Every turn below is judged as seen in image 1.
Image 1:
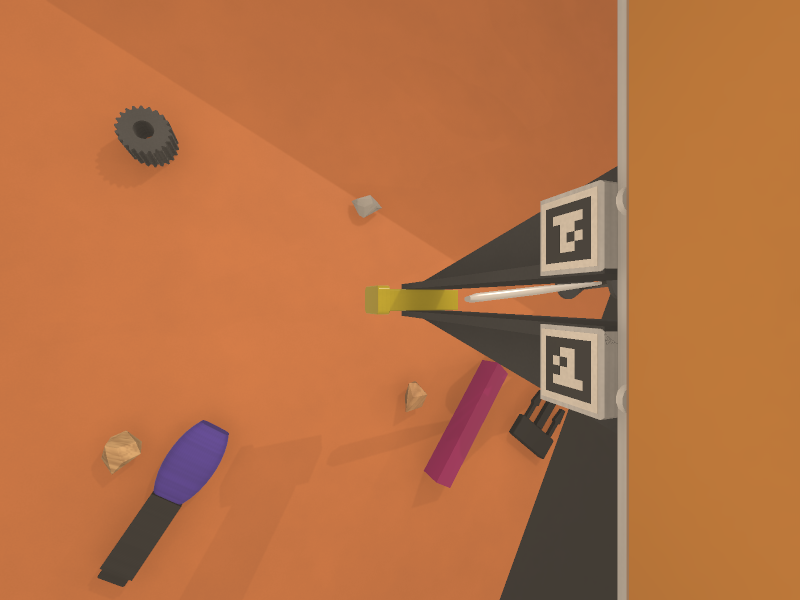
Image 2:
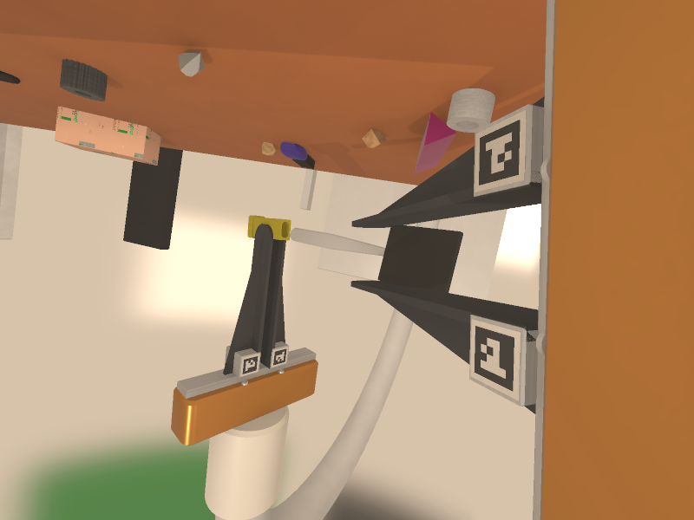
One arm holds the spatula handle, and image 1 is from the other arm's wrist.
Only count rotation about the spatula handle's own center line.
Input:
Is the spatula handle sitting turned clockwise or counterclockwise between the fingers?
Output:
counterclockwise
